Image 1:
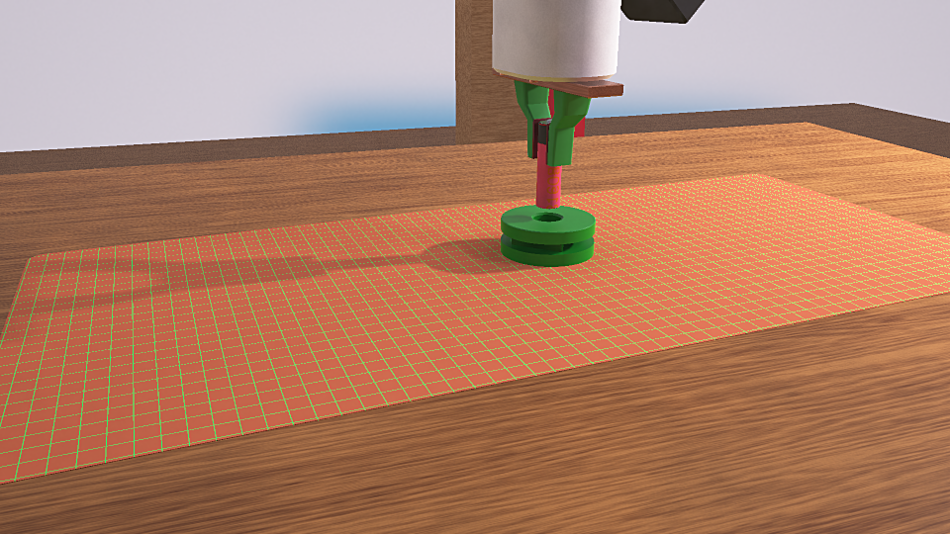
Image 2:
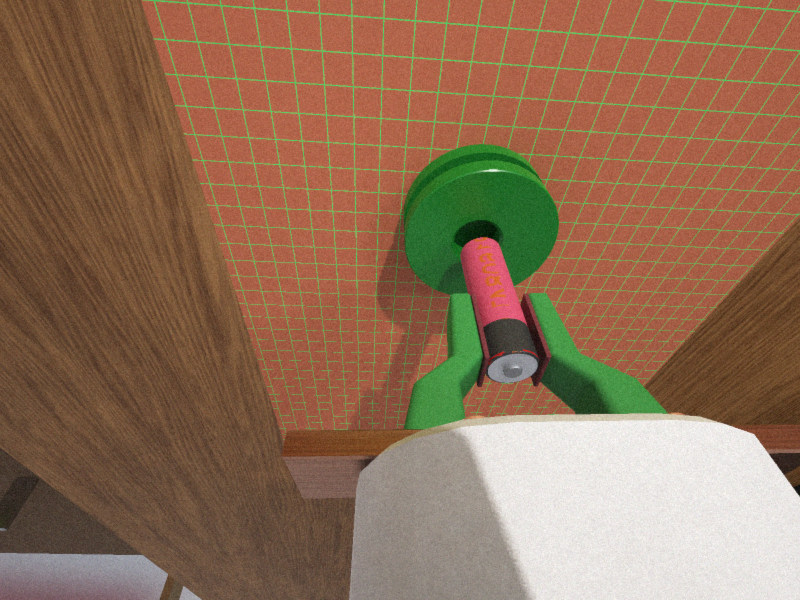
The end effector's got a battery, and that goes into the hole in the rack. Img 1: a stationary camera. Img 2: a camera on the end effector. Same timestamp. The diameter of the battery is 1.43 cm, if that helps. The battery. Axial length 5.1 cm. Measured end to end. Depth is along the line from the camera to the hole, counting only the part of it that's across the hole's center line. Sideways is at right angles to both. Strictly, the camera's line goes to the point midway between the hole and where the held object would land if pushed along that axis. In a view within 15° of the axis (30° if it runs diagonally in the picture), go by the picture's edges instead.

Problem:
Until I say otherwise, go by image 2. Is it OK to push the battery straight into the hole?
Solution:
Yes. It's lined up and straight, so slide it straight in.
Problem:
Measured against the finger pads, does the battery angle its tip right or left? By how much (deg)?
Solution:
0°
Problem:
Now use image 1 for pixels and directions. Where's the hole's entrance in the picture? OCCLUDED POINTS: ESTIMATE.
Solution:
(547, 216)
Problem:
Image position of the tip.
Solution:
(547, 205)
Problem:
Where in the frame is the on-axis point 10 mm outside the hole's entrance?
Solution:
(548, 200)
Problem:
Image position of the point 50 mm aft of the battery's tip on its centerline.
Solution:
(551, 122)
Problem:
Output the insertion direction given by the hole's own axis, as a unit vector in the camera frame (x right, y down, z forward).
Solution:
[0.00, 0.93, 0.36]
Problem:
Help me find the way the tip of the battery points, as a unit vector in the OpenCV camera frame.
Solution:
[0.00, 0.93, 0.36]
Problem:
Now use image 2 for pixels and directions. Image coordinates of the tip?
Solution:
(480, 253)
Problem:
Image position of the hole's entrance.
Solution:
(477, 242)
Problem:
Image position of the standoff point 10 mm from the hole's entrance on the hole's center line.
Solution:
(481, 258)
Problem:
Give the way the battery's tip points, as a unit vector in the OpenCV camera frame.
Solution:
[-0.02, -0.69, 0.72]
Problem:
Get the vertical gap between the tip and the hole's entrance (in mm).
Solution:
6.9 mm
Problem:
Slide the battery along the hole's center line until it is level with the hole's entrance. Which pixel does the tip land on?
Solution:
(477, 242)
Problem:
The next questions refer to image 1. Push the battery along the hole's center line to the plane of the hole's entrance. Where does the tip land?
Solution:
(547, 216)
